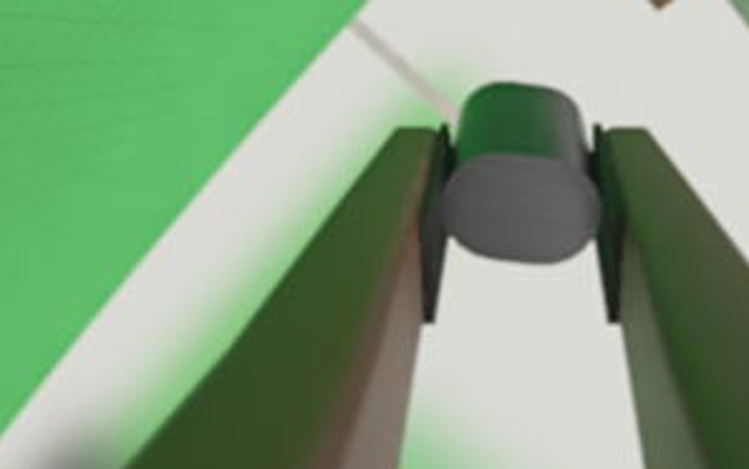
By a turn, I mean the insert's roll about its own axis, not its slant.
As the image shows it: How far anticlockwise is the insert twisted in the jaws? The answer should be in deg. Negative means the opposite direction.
-8

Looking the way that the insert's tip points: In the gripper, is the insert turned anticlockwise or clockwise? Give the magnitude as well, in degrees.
clockwise, 8°
